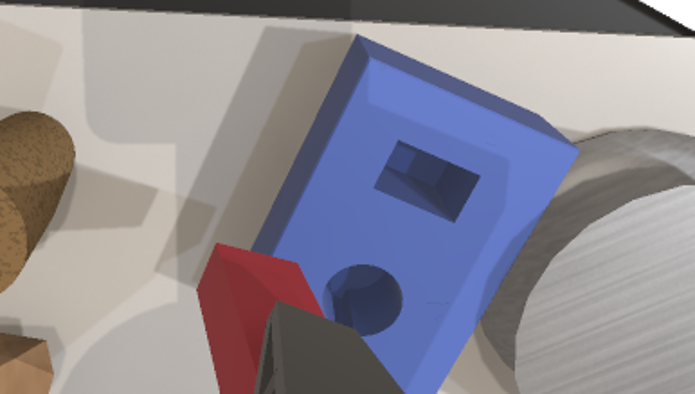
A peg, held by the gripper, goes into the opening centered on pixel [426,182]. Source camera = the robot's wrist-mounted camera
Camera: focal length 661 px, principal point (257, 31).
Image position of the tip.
(247, 276)

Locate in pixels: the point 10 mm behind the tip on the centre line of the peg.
(259, 307)

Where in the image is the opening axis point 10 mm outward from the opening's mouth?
(438, 204)

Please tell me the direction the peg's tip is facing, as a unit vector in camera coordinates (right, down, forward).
[-0.22, -0.23, 0.95]

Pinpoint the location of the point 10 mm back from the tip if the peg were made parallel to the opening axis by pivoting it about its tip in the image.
(245, 307)

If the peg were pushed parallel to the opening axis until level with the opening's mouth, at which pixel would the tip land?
(250, 242)

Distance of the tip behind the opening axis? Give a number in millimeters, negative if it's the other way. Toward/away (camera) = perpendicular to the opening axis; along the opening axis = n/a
7.1

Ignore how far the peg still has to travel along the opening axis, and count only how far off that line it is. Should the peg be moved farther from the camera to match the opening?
No

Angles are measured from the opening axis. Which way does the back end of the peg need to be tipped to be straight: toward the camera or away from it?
The back end needs to be tipped toward the camera.

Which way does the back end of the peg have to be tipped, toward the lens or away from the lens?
Toward the lens

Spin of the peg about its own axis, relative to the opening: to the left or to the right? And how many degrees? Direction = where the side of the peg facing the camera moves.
Left, 1.6 deg

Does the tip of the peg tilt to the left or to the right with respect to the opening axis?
Left

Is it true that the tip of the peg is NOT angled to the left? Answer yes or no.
no
